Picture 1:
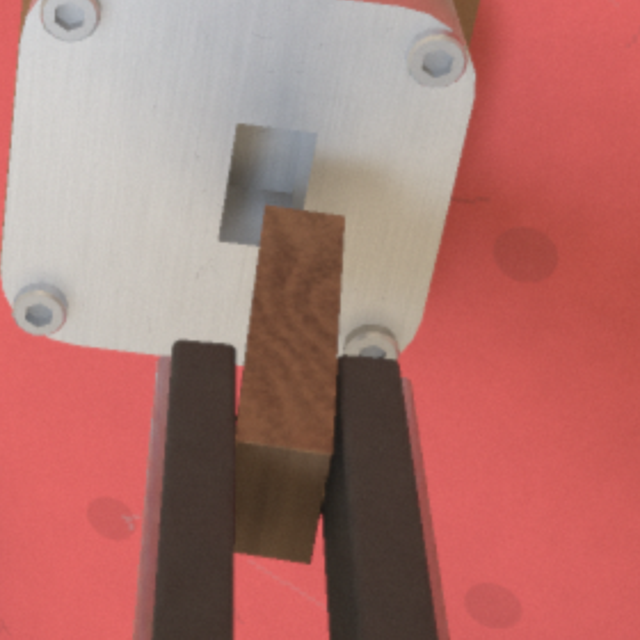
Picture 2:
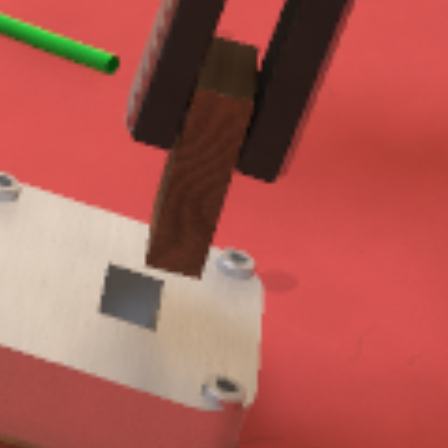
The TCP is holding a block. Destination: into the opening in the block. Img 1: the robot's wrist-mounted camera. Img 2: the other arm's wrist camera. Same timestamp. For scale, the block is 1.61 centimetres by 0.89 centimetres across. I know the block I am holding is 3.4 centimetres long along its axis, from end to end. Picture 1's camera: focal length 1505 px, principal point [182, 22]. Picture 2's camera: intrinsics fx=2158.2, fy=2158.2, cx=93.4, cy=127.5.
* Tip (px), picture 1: [296, 263]
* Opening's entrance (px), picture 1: [266, 188]
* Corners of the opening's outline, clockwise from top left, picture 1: [236, 122], [317, 133], [295, 251], [217, 241]
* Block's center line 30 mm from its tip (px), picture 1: [277, 472]
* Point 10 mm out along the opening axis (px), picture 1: [268, 234]
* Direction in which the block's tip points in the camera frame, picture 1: [0.13, -0.54, 0.83]
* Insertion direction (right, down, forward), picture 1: [0.04, -0.43, 0.90]
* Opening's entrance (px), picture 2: [131, 296]
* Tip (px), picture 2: [176, 243]
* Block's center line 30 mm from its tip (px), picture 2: [222, 88]
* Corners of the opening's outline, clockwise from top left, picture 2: [108, 262], [164, 280], [156, 331], [98, 312]
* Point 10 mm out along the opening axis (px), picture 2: [150, 244]
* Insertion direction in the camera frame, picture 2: [-0.30, 0.86, 0.42]
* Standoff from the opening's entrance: 12.6 mm
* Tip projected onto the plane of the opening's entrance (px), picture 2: [151, 308]
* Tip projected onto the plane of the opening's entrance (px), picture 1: [293, 203]
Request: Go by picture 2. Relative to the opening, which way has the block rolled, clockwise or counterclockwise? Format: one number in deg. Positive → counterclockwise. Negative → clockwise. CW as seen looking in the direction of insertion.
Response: 2.2
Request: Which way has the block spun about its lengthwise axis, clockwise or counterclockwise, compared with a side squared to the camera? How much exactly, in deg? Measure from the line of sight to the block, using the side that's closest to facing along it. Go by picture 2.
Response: Counterclockwise, 5.6 deg
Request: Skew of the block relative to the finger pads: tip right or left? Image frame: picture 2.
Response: Right
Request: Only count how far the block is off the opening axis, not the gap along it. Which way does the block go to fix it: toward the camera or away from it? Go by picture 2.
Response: Away from the camera, 1.4 mm.
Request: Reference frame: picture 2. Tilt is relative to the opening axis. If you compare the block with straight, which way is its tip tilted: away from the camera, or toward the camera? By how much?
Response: Away from the camera, 8.5 degrees
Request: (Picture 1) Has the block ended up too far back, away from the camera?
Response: Yes
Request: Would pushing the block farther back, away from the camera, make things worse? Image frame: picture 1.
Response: Yes
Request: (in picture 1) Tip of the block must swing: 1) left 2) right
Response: 1
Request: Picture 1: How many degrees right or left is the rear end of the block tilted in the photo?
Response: 5.7° left.
